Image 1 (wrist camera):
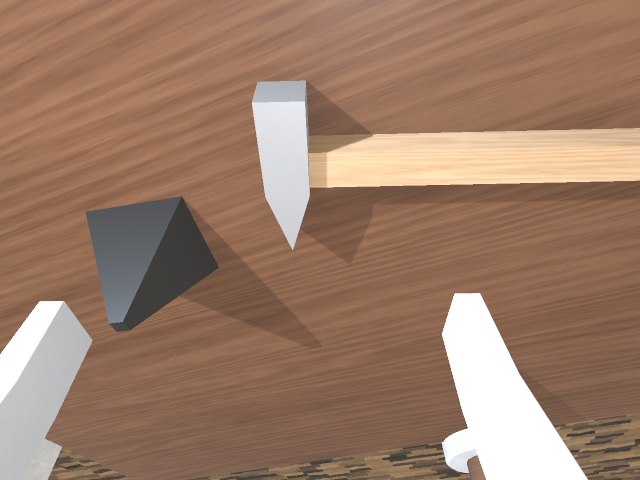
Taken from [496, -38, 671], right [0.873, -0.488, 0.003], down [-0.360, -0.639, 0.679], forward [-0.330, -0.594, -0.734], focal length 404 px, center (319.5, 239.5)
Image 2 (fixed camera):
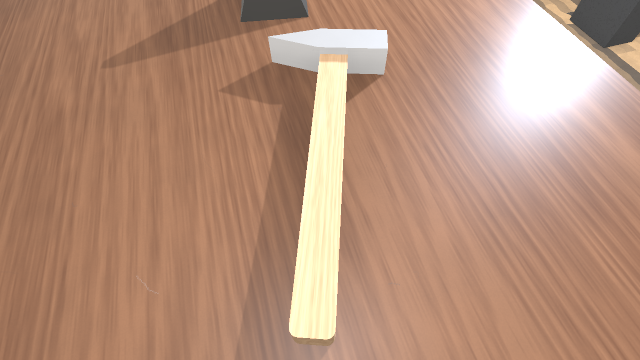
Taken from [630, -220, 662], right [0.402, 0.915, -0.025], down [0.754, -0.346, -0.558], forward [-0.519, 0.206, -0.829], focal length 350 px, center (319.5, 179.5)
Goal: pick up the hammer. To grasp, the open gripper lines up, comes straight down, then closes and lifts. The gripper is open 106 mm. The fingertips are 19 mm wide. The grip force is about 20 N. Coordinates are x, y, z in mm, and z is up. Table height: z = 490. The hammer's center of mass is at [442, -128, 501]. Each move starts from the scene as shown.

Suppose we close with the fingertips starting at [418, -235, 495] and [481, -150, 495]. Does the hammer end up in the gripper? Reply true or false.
false

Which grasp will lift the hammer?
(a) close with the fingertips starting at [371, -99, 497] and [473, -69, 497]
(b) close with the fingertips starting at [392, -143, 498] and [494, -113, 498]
(b)

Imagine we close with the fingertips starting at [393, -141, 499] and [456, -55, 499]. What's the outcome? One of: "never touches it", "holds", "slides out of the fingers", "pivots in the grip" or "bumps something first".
slides out of the fingers

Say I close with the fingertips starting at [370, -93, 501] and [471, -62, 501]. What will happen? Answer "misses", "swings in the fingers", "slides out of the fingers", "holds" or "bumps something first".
misses

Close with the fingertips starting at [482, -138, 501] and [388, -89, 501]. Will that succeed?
No

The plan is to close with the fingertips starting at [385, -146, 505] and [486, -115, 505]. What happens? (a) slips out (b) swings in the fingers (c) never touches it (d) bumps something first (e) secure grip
e

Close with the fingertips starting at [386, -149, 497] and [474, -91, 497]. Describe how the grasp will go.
It's held firmly, and lifts cleanly.

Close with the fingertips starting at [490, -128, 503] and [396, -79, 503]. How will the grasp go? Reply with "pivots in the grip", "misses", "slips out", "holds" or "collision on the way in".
holds
